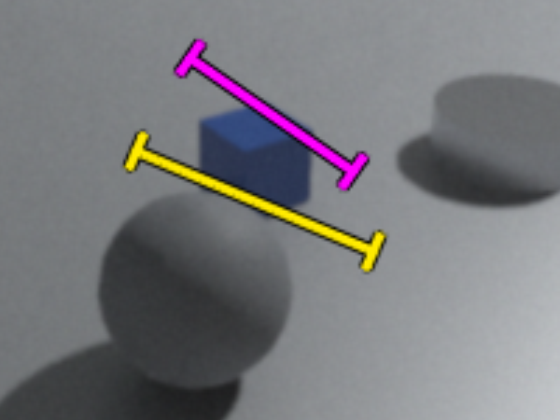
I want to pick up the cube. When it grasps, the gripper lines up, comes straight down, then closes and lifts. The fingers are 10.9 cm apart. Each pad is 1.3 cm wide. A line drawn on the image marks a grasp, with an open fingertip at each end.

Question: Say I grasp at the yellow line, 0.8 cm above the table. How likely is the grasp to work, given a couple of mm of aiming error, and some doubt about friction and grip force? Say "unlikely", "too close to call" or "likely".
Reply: likely
